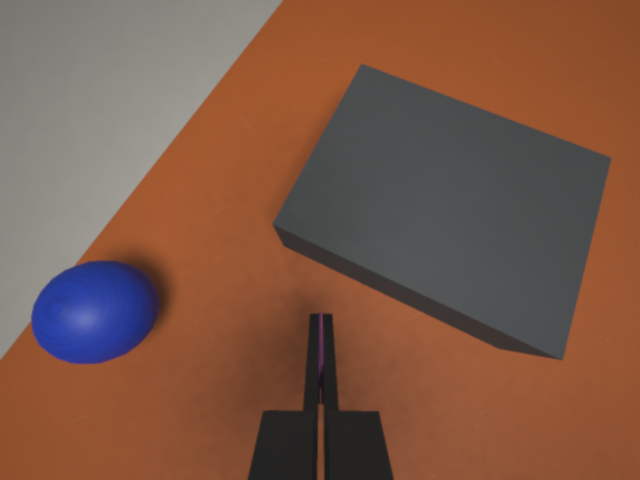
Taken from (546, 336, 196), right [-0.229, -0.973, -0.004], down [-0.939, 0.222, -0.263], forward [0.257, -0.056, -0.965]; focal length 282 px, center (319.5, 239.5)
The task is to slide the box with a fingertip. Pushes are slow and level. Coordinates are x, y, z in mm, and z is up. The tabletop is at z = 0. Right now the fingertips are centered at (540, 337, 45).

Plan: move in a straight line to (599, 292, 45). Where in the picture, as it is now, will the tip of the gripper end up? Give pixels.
(373, 205)

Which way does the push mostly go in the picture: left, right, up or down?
up

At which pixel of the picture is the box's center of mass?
(430, 206)

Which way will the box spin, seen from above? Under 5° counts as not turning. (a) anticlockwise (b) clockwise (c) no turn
b
